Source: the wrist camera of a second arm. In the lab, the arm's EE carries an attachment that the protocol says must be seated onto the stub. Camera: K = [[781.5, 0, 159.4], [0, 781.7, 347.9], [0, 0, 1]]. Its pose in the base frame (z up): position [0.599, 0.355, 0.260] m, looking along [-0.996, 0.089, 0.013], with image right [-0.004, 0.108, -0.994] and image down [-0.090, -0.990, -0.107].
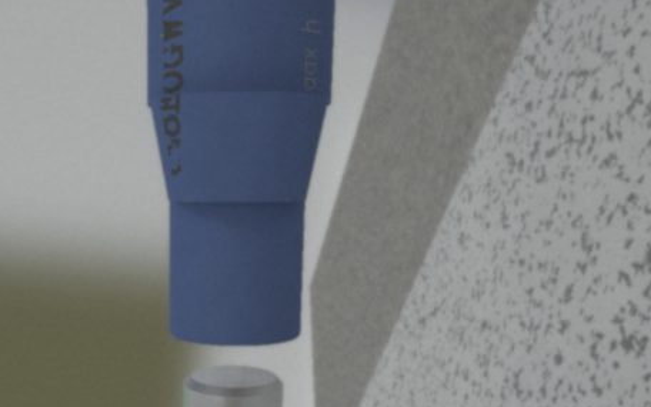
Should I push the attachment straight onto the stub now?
Yes. It's lined up and straight, so guide it straight on.

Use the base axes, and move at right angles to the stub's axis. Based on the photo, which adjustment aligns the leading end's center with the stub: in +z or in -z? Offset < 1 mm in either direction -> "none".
none

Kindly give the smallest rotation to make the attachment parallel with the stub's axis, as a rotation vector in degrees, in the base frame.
[0, 0, -1]

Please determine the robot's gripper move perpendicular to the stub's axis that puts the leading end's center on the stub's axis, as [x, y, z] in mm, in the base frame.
[0.0, 0.0, 0.0]

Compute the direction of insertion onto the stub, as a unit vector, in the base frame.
[-0.32, -0.94, -0.11]
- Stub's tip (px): (233, 375)
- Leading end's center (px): (234, 333)
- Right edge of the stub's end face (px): (276, 376)
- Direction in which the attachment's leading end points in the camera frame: [0.00, 0.98, 0.21]
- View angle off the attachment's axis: 79°

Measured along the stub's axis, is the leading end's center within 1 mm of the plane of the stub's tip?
No
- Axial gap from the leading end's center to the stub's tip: 7.3 mm
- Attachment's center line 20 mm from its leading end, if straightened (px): (236, 211)
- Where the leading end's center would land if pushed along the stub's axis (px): (233, 375)
